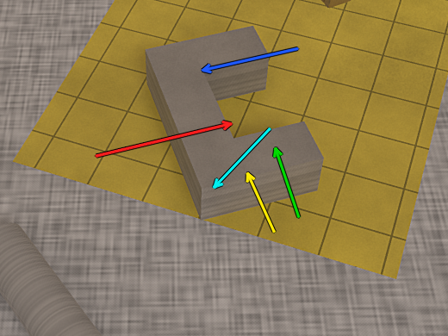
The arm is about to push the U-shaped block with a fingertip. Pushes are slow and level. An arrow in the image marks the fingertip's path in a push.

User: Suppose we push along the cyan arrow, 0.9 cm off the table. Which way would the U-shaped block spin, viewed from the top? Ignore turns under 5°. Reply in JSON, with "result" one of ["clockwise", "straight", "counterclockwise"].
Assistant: {"result": "clockwise"}
